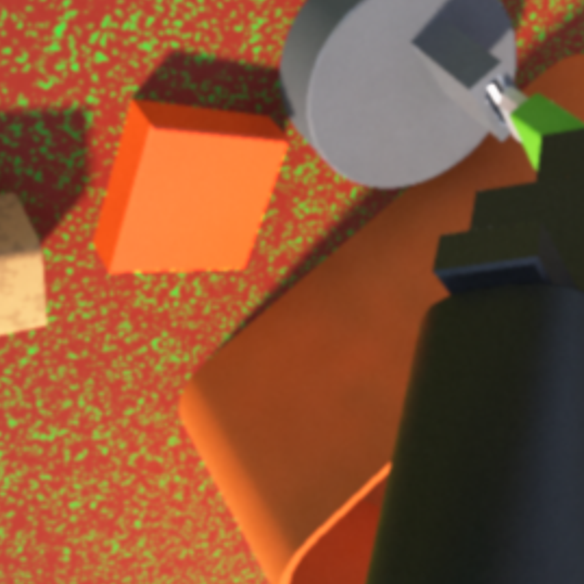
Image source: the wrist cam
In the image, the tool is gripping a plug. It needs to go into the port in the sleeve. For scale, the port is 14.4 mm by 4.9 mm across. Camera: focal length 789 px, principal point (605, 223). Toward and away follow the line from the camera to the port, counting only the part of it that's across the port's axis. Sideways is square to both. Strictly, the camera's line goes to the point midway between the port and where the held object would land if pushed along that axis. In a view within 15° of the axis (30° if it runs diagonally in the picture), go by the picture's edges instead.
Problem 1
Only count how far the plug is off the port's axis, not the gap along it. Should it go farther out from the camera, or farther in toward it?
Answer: Farther in toward the camera, 1.6 mm.

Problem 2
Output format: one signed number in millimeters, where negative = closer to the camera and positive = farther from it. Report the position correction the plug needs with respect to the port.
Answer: -1.6

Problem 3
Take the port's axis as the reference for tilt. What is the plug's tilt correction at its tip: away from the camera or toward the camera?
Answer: The tip needs 6° toward the camera.

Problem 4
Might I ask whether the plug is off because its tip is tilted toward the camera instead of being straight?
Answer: No

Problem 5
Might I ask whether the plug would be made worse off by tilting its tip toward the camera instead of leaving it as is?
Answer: No

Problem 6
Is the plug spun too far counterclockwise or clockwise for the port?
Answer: Clockwise

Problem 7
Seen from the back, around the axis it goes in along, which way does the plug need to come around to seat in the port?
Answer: Counterclockwise
